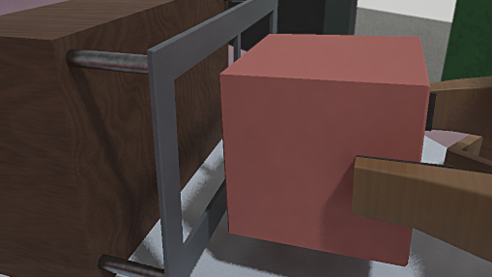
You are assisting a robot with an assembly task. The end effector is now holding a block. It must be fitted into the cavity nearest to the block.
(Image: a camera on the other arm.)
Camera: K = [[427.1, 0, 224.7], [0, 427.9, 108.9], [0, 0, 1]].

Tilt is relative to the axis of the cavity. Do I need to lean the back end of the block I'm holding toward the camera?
No.

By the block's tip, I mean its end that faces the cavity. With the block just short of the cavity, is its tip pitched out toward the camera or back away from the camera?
Back away from the camera

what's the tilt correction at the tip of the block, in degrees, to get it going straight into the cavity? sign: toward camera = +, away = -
+3°

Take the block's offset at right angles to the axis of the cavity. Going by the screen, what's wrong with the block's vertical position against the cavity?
It's high

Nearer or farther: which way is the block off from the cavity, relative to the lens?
Farther

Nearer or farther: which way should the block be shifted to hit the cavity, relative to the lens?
Nearer

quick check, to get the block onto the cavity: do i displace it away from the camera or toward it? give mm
toward the camera, 11.6 mm

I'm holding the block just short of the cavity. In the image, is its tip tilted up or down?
Down

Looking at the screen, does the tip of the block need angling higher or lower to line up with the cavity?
Higher

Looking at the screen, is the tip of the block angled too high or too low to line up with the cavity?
Too low
